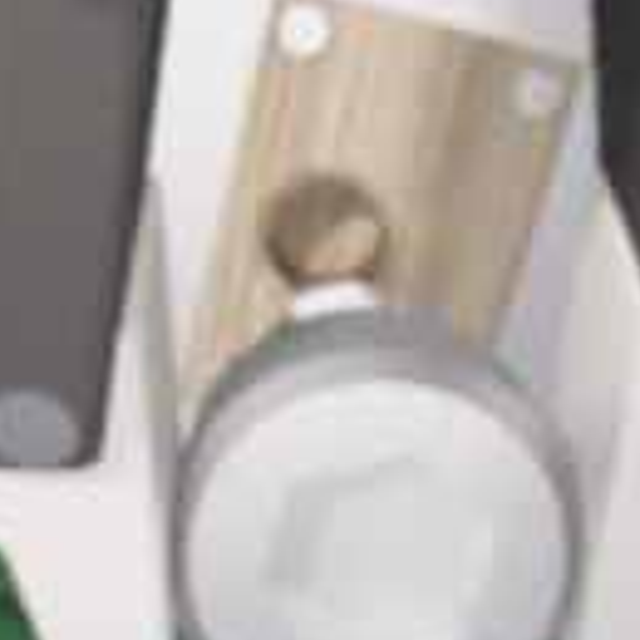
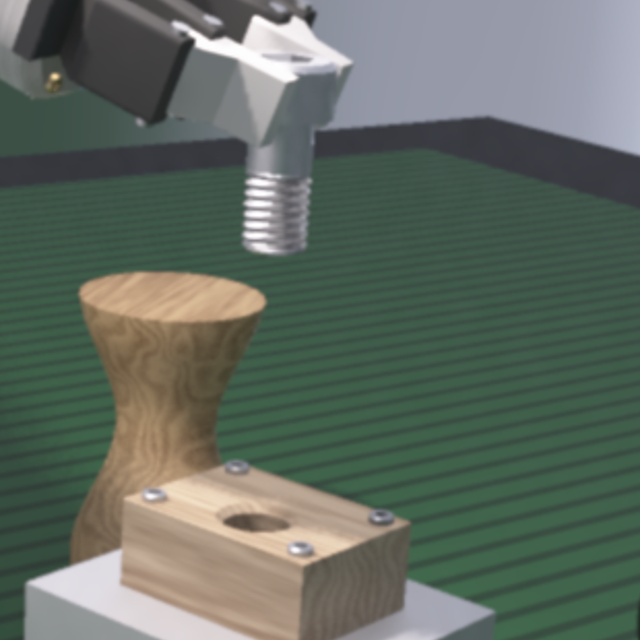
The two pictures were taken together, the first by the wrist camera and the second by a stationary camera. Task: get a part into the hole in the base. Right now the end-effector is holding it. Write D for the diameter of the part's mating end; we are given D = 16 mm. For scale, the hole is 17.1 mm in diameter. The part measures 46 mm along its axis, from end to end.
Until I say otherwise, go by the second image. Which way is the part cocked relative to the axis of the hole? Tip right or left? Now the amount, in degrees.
0°
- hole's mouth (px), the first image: (328, 242)
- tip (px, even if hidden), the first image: (346, 368)
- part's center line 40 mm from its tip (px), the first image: (371, 529)
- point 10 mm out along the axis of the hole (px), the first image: (329, 255)
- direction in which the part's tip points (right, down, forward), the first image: [0.00, -0.37, 0.93]
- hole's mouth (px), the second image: (257, 517)
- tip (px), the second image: (274, 248)
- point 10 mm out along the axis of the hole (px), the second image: (259, 480)
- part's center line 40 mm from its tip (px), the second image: (284, 83)
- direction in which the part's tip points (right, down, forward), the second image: [-0.06, 0.96, 0.29]
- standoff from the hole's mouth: 69.7 mm
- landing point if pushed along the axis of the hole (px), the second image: (256, 517)
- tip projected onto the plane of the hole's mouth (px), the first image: (327, 242)
